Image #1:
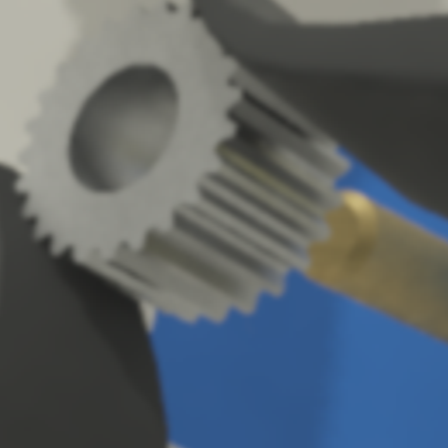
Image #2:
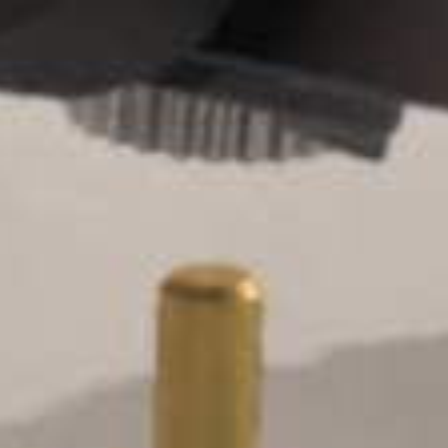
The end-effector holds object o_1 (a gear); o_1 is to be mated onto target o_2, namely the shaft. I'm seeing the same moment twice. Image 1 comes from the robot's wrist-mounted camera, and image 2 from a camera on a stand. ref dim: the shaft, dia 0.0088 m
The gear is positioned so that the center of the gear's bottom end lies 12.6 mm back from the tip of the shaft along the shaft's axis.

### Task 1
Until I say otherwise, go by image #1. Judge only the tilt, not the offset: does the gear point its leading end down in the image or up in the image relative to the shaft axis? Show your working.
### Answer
Leading end at (228, 193)
10 mm back along its center line: (154, 147)
If it were straight, that would be at (149, 153)
The difference has a component of 7.7 px up in the image
At about 12.16 px/mm, that's 7.7 / 12.16 = 0.6 mm
Its back end leans asin(0.6 / 10) = 3° that way, so its leading end points down in the image
Answer: down
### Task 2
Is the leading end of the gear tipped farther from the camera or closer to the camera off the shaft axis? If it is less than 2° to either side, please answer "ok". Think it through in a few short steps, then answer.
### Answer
Leading end at (228, 193)
10 mm back along its center line: (154, 147)
If it were straight, that would be at (149, 153)
The difference has a component of 0.8 px closer to the camera
At about 8.28 px/mm, that's 0.8 / 8.28 = 0.1 mm
Its back end leans asin(0.1 / 10) = 1° that way, so its leading end points farther from the camera
Answer: ok
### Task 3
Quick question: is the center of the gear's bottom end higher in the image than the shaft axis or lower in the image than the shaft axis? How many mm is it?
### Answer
0.8 mm lower
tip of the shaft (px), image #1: (327, 233)
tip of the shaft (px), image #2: (211, 274)
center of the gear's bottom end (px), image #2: (206, 124)
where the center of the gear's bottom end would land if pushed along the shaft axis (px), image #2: (202, 273)
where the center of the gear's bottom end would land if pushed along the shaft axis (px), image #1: (320, 239)
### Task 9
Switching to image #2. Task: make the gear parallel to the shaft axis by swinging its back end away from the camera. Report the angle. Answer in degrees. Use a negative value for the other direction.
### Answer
1
